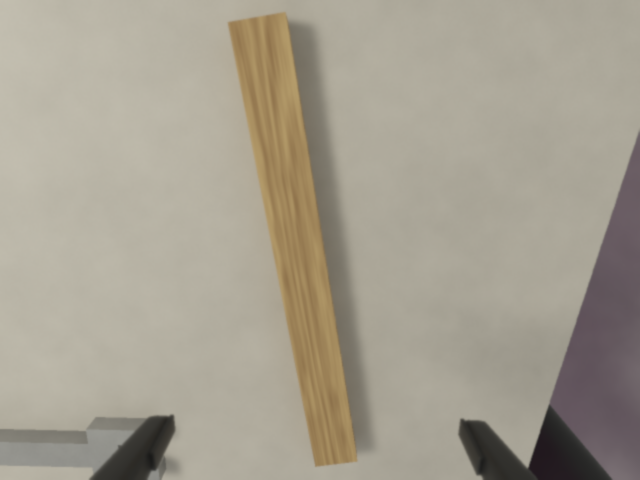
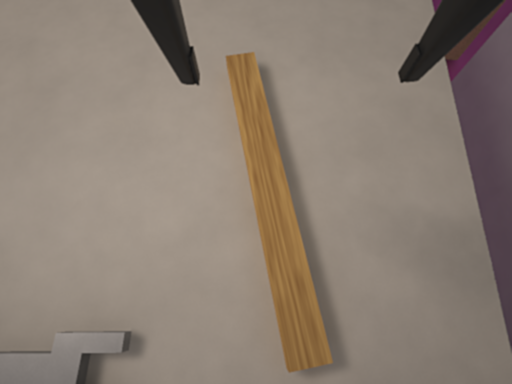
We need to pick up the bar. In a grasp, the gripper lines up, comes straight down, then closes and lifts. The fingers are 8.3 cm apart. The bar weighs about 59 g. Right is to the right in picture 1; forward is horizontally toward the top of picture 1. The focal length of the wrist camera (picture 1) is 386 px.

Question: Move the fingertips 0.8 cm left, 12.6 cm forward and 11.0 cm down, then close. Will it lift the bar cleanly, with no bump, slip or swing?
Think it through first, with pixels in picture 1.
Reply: Open fingertips: (215, 36) and (389, 39)
Their height above the table: 0.8 cm
Way in: clear.
The fingers overlap it by 0.6 cm from their tips.
Width at the pads: 2.7 cm
Once gripped, the pads press on it about 5° from head-on.
Weight: about 59 g
Center of mass: (303, 272), 12.1 cm horizontally from the middle of where it's gripped
The pads can hold that.
Answer: Yes.
